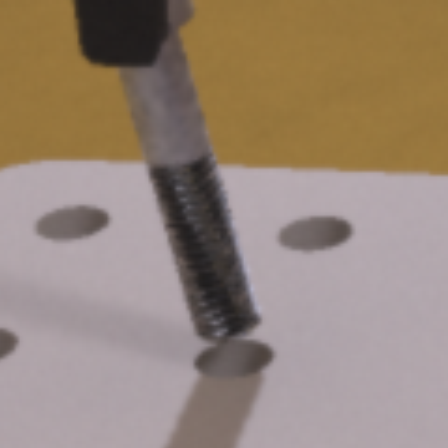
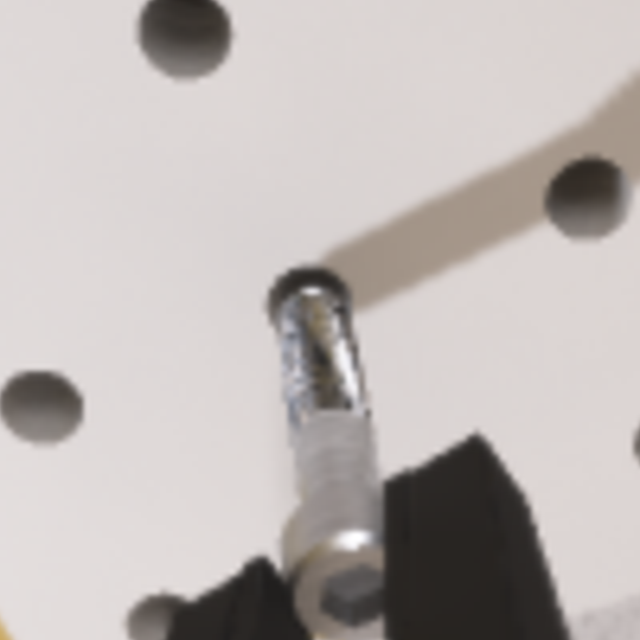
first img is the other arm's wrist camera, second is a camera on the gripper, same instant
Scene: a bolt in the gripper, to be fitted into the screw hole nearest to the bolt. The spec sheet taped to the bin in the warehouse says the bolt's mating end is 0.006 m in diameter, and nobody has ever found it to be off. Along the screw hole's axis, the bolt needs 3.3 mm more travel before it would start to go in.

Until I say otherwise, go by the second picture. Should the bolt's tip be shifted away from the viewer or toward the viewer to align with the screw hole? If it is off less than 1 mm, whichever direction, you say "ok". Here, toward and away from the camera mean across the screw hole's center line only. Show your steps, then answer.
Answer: The second picture: tip at (313, 320), screw hole at (309, 305)
The first picture: tip at (229, 327), screw hole at (234, 359)
Let g be the gap along the axis, d the offset away from the second picture's camera, and s the offset to the right in the second picture
s ≈ 0.3 mm
In the second picture it looks 1.1 mm out along the axis: 0.42 g + 0.91 d = 1.1
In the first picture it looks 2.7 mm out along the axis: 0.88 g + 0.32 d - 0.34 s = 2.7
Solving: g = 3.3 mm, d = -0.3 mm
Answer: ok
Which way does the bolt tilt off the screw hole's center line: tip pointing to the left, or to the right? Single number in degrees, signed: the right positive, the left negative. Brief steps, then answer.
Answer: Tip at (313, 320)
30 mm back along its center line: (351, 551)
If it were straight, that would be at (323, 520)
The difference has a component of 26.7 px to the right
At about 15.41 px/mm, that's 26.7 / 15.41 = 1.7 mm
Its rear end leans asin(1.7 / 30) = 3° that way, so its tip points to the left
Answer: -3
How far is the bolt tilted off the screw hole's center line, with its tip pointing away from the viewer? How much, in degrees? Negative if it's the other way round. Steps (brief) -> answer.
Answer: Tip at (313, 320)
30 mm back along its center line: (351, 551)
If it were straight, that would be at (323, 520)
The difference has a component of 33.5 px away from the viewer
At about 13.02 px/mm, that's 33.5 / 13.02 = 2.6 mm
Its rear end leans asin(2.6 / 30) = 5° that way, so its tip points toward the viewer
Answer: -5
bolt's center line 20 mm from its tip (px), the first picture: (168, 120)
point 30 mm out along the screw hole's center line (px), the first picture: (180, 42)
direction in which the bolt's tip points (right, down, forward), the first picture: [0.14, 0.80, 0.58]
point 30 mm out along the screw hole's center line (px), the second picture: (318, 497)
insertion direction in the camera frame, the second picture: [-0.08, -0.52, 0.85]
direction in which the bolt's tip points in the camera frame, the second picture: [-0.14, -0.59, 0.80]
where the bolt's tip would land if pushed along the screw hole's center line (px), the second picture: (313, 302)
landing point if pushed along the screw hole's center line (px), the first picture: (234, 361)
